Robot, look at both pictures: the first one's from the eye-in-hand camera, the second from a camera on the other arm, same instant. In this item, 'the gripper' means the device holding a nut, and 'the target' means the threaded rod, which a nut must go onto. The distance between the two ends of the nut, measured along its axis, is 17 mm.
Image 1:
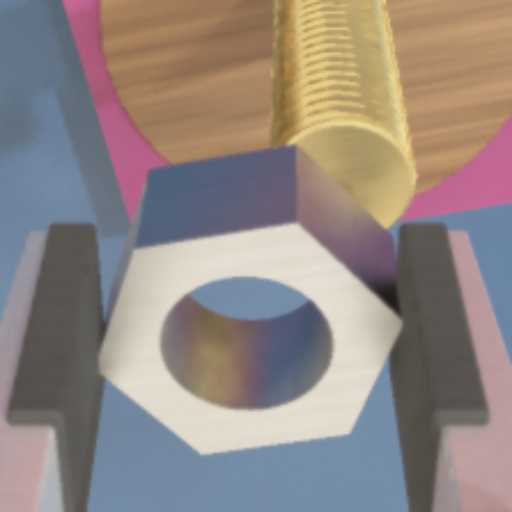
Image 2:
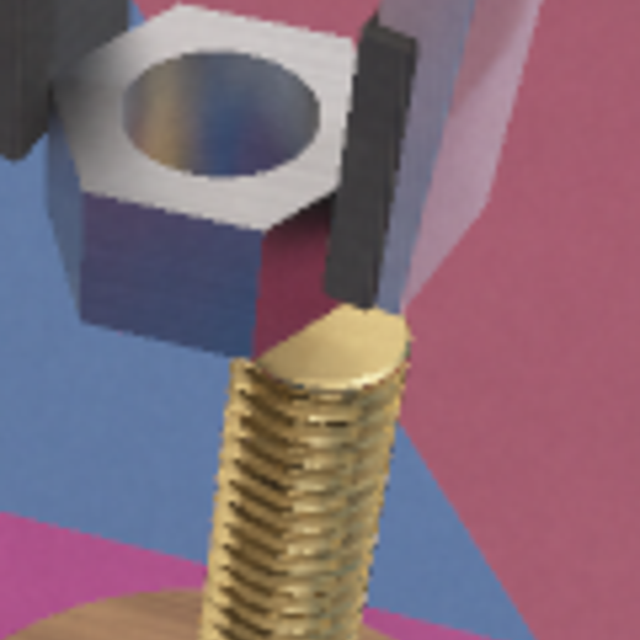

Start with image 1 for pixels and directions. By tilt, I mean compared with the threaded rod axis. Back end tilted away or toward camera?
away
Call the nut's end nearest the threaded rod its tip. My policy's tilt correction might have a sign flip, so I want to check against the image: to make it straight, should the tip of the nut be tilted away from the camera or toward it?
The tip should be tilted away from the camera.
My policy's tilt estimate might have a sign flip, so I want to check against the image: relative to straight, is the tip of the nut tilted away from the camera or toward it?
The tip is tilted toward the camera.
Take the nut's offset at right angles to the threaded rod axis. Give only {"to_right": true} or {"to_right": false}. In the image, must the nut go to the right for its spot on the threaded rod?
{"to_right": true}
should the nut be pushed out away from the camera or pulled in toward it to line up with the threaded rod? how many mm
pulled in toward the camera, 5.4 mm
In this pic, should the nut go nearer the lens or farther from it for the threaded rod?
Nearer
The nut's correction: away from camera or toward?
Toward the camera.
